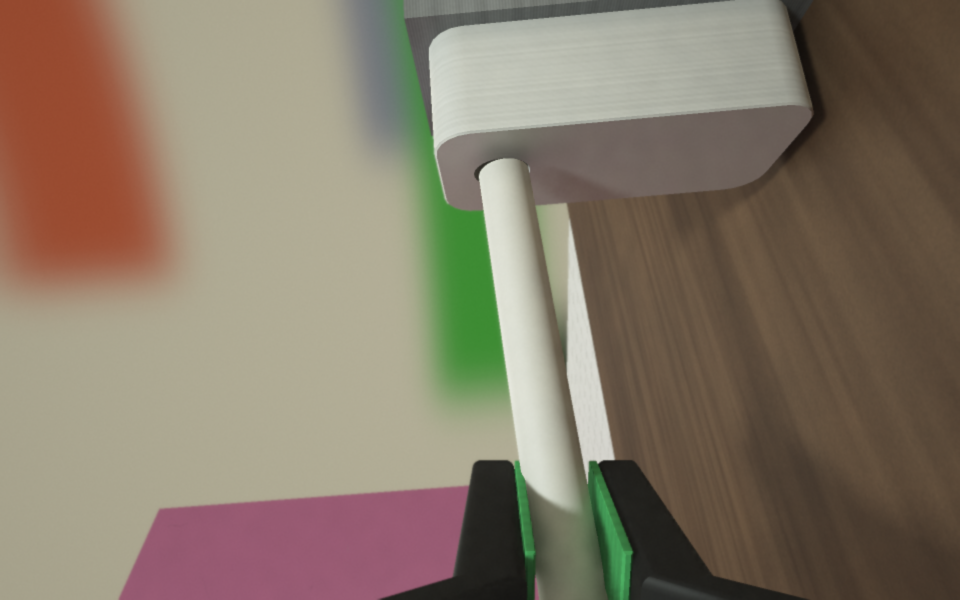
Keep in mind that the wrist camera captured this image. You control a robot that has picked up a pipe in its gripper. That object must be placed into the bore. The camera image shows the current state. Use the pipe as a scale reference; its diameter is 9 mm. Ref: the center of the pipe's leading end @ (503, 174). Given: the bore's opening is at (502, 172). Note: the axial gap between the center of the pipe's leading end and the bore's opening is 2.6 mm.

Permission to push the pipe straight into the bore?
No. Tilt the pipe's back end 3° left and 9° away from the camera, pivoting on its tip. Move the pipe 4 mm away from the camera. Then guide it straight in.
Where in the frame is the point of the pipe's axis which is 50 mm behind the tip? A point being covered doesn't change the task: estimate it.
(550, 455)
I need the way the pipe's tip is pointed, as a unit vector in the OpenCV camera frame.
[-0.12, -0.90, 0.42]
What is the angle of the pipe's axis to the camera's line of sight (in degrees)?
54°
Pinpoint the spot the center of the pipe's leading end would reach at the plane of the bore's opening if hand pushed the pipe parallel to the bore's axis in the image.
(502, 161)
